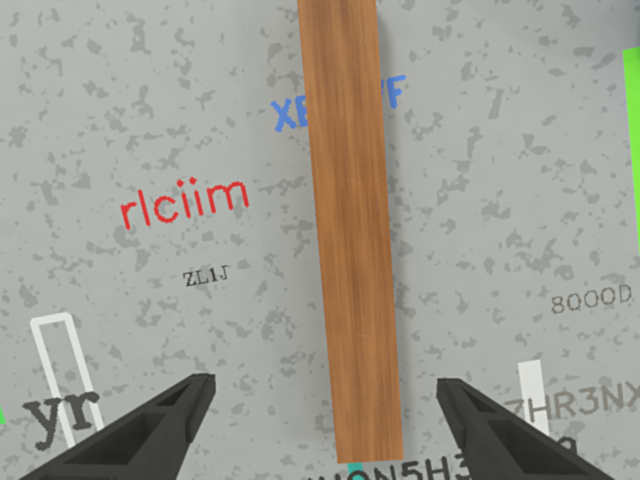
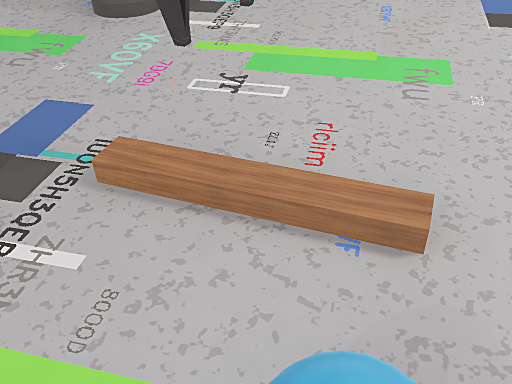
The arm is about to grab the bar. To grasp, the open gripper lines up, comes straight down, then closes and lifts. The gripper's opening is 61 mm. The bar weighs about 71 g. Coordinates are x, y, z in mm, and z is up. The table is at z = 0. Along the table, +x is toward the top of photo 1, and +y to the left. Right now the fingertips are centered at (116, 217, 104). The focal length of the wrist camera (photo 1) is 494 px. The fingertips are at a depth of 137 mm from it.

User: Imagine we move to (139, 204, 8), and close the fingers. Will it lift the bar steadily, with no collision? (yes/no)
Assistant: yes

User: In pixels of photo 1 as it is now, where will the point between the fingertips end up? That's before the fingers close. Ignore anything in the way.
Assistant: (355, 241)
